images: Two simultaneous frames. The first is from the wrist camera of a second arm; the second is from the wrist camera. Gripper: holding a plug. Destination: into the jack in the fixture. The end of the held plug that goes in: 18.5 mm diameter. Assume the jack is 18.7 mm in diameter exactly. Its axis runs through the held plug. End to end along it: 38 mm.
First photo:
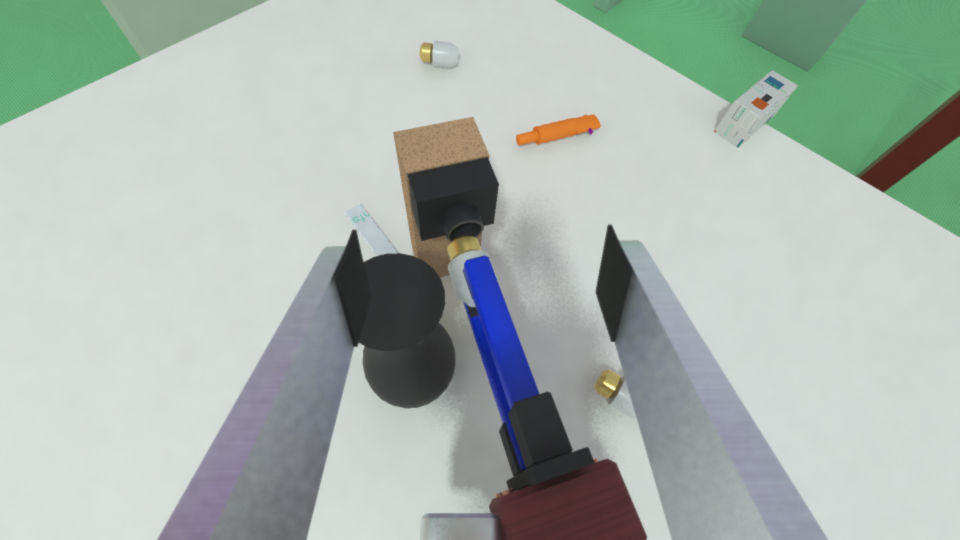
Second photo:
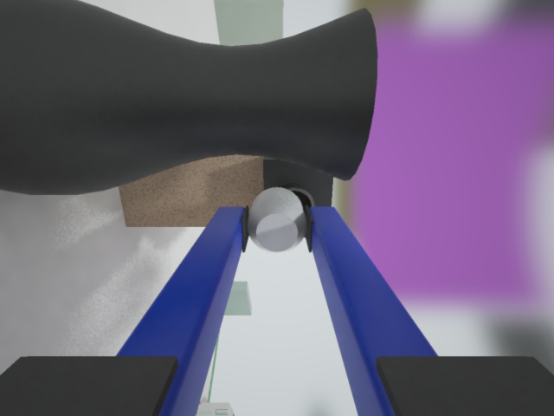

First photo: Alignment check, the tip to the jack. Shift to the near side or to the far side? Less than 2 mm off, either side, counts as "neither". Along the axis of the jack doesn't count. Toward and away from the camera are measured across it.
near side
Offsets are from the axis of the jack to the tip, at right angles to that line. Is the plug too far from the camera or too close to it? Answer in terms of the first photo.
Too far from the camera, by 8.1 mm.
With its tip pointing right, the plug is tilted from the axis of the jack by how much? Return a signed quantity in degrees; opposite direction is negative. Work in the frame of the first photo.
0
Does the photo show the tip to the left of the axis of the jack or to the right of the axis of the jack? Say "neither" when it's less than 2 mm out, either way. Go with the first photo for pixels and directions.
left
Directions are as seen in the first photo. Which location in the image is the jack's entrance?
(465,232)
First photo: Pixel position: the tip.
(461,241)
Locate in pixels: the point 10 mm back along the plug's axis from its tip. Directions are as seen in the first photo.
(466,256)
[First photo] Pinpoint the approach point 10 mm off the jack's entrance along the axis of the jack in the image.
(470,247)
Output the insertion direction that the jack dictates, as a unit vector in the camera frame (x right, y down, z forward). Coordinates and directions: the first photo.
[-0.30, -0.85, 0.43]
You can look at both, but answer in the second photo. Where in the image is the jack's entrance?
(293,208)
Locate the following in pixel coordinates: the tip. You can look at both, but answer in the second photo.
(276,203)
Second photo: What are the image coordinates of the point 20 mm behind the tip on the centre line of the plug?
(276,216)
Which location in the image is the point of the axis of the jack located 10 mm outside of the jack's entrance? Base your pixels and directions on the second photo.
(295,214)
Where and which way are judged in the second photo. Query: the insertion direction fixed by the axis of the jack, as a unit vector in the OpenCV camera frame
[0.00, -0.30, 0.95]
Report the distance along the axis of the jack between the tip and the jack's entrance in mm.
0.2 mm
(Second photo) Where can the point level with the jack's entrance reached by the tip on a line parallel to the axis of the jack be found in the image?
(276,203)
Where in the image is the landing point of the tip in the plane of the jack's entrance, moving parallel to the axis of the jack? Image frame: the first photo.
(461,241)
